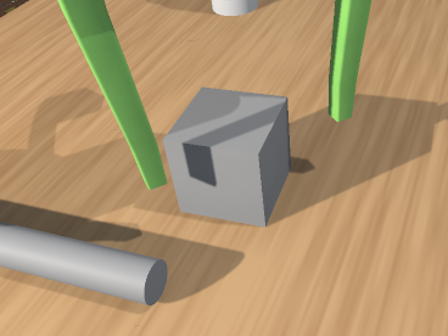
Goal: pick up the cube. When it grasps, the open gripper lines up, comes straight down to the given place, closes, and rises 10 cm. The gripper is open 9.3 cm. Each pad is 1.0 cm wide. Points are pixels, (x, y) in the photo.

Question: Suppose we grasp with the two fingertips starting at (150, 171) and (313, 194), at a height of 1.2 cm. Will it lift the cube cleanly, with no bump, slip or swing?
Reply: Yes
